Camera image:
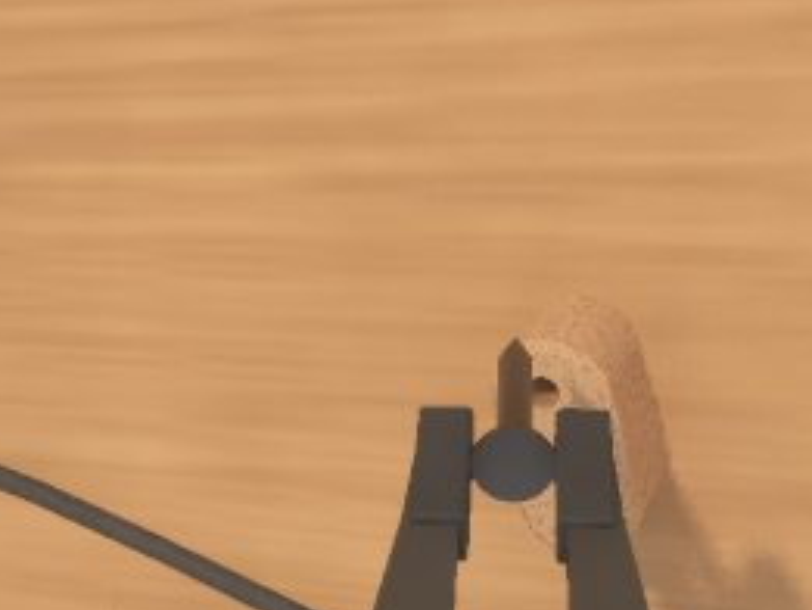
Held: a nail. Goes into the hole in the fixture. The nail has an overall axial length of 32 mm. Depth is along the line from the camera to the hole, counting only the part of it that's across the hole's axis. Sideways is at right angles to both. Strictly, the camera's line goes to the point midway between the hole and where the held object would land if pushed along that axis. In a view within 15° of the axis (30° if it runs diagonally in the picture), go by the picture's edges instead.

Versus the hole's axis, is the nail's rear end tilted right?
yes
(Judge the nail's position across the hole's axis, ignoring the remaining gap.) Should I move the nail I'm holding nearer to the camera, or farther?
I should move it farther.
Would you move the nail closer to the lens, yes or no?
No
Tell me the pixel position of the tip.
(515, 339)
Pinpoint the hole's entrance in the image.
(542, 393)
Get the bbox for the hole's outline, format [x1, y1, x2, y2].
[525, 376, 559, 409]
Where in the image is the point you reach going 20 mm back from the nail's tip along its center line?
(514, 414)
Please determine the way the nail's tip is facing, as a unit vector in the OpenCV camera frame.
[0.07, -0.46, 0.89]
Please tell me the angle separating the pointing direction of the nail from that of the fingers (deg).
8
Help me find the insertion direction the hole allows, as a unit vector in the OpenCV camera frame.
[0.37, -0.41, 0.83]
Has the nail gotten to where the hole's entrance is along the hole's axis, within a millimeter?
no
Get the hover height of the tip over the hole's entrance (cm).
1.35
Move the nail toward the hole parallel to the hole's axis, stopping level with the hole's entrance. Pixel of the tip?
(546, 299)
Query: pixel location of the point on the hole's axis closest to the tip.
(513, 436)
